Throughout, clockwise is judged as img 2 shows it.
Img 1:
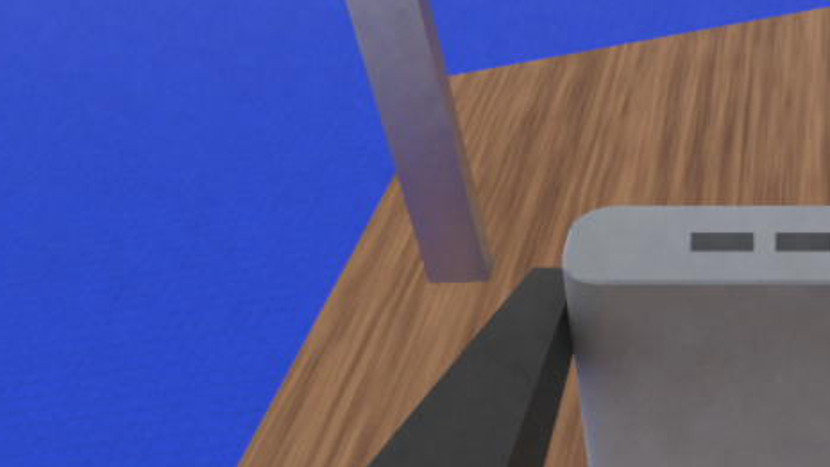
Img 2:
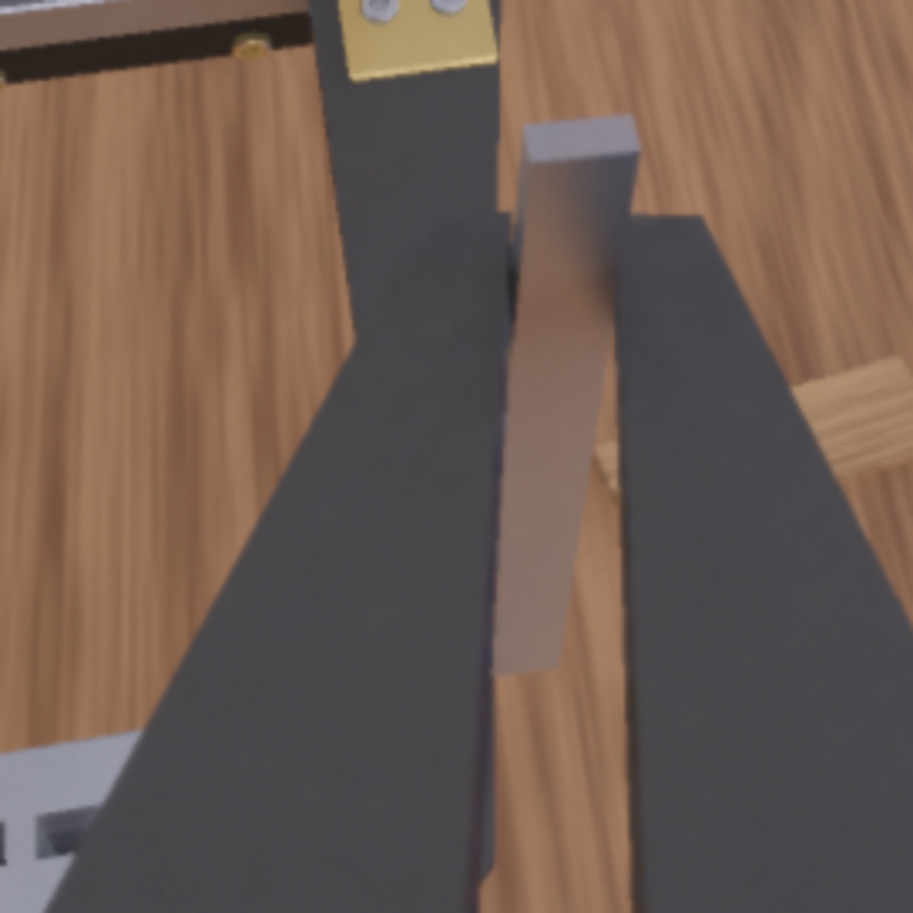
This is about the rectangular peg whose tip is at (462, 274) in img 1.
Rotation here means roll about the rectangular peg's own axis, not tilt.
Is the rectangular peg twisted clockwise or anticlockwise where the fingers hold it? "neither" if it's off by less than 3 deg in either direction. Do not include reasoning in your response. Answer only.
anticlockwise
